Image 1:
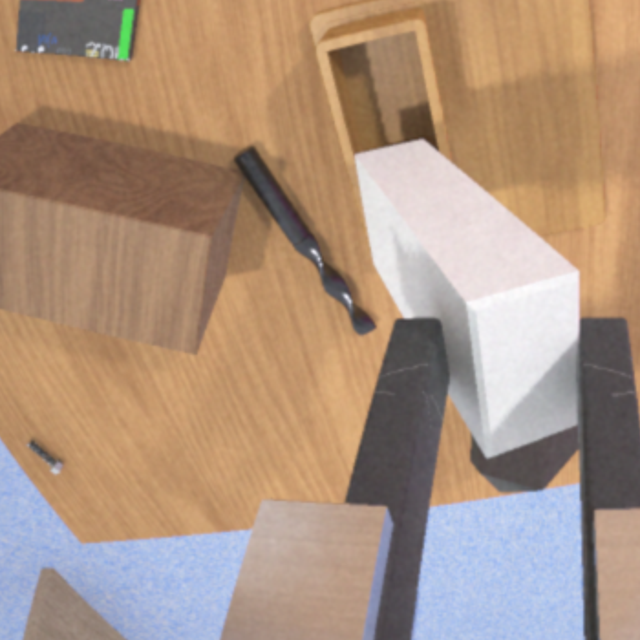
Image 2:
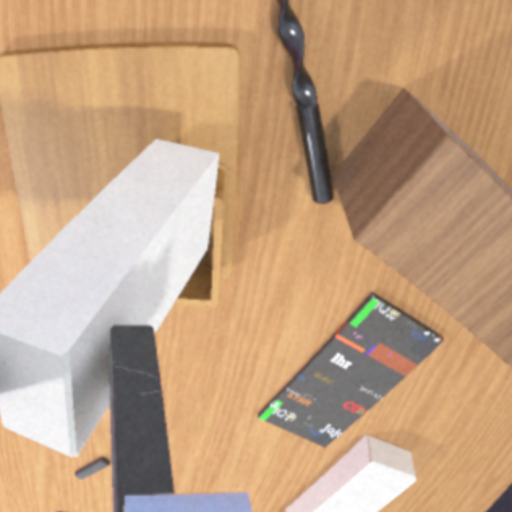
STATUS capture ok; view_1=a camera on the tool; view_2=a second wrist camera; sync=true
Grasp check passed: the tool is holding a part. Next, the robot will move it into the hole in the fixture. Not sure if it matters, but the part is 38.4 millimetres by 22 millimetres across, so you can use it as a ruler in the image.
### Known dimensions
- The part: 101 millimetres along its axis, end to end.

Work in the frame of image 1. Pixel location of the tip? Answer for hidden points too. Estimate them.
(396, 201)

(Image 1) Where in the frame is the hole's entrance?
(385, 106)

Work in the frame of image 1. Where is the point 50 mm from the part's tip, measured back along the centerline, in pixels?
(445, 265)

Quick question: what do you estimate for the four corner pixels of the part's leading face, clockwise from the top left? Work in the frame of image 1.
(358, 156), (418, 142), (431, 243), (376, 258)

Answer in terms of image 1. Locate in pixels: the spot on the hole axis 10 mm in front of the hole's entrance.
(384, 115)

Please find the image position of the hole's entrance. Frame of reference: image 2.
(178, 254)

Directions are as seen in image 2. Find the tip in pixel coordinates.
(184, 193)

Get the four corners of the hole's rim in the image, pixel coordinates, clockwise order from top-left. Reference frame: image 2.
(140, 203), (214, 206), (211, 300), (145, 296)

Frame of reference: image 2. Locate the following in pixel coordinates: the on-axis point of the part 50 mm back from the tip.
(123, 271)

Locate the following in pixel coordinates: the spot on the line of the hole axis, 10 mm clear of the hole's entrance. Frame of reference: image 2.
(175, 268)

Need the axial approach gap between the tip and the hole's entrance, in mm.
7.4 mm

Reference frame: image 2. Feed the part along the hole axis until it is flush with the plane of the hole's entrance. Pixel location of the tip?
(185, 184)

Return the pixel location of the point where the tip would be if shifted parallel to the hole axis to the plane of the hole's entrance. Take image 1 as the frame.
(396, 192)

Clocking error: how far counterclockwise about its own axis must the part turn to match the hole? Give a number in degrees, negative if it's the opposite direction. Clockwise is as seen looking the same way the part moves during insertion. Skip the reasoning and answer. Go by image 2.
6

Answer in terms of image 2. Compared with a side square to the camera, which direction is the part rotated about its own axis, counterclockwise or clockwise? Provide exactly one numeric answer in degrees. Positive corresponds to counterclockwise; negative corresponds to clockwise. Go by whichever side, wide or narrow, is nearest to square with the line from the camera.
28

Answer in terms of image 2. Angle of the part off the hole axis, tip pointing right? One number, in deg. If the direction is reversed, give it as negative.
15

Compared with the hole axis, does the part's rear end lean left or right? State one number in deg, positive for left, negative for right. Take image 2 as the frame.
15

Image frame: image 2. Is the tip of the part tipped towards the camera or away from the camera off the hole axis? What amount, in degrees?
Towards, 4°

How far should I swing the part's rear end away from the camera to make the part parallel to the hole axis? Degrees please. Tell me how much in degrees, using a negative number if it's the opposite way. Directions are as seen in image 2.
-4

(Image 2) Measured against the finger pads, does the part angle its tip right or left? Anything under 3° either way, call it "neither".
Right

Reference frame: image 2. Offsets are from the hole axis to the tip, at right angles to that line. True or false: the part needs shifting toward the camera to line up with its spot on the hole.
False

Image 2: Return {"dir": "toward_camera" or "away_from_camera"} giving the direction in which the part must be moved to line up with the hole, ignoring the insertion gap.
{"dir": "away_from_camera"}

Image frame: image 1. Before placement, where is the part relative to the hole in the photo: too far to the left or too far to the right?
It's too far to the right.

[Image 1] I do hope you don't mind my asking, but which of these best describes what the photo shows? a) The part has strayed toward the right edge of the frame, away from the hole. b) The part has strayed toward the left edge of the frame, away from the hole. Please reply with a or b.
a
